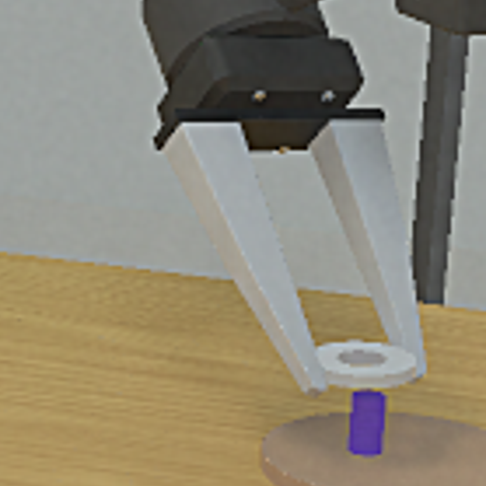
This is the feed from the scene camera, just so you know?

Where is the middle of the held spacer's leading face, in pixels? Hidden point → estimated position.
(361, 371)
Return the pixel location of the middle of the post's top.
(369, 395)
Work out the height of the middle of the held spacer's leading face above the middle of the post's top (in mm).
9 mm
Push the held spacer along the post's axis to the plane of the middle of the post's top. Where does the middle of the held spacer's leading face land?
(359, 391)
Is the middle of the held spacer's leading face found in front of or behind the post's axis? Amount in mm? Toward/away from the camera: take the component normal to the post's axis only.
Hard to tell from this view: probably between 8 mm in front and 13 mm behind. A closer look or another angle would help.
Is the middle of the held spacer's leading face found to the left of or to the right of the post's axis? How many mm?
Left, 4 mm
